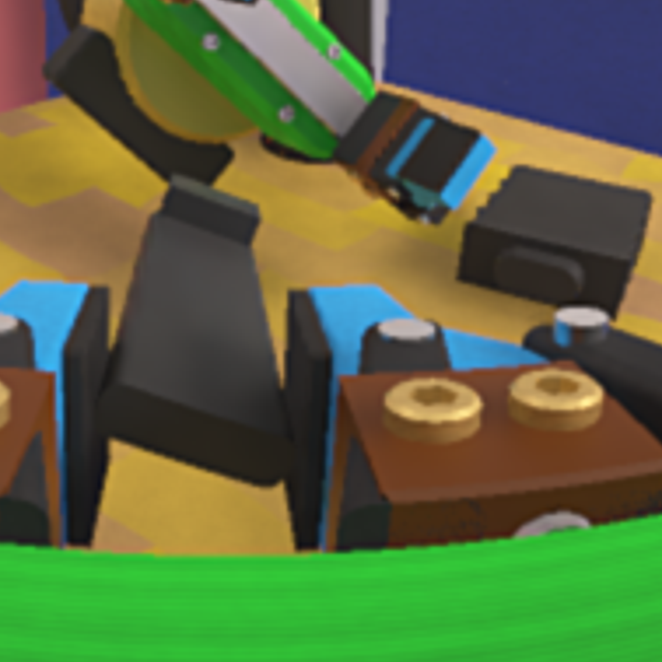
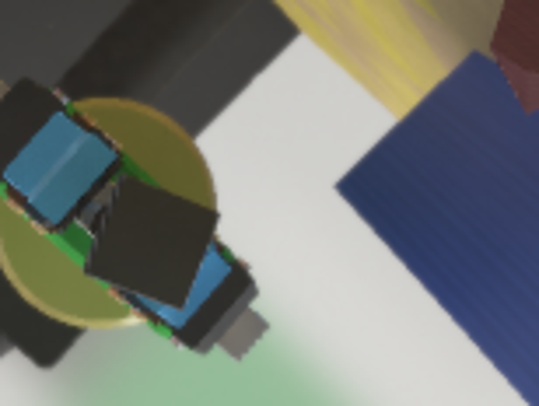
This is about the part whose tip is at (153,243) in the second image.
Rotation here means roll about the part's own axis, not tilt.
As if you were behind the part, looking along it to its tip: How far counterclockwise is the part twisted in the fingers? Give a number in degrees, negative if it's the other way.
-20
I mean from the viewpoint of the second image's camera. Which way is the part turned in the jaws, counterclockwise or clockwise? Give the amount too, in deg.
20° counterclockwise
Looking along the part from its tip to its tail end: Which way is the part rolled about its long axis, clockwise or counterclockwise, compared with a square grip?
Counterclockwise
